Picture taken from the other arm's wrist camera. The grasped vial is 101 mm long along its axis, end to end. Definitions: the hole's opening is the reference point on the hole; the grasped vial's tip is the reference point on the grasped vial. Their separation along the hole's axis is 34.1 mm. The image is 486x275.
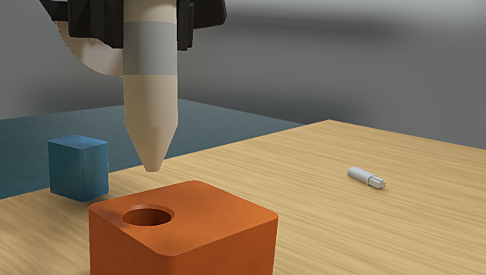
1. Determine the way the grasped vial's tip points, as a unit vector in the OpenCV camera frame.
[0.00, 0.98, 0.17]
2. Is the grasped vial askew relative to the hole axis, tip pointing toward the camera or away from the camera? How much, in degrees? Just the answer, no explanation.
Toward, 8 degrees
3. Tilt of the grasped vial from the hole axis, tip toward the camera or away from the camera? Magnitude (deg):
Toward, 8 degrees
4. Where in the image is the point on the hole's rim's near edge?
x=146, y=224
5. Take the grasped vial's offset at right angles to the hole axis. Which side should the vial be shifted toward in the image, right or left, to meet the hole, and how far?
Left, 2.8 mm
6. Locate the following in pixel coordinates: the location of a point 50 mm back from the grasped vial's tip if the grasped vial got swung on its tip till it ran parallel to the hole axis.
x=153, y=75
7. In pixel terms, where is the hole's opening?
x=147, y=214
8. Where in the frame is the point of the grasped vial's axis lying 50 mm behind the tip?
x=150, y=75
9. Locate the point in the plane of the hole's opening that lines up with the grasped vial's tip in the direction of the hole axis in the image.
x=151, y=229
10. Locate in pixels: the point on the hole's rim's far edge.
x=147, y=205
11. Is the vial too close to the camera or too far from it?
Too close
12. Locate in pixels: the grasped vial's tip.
x=152, y=170
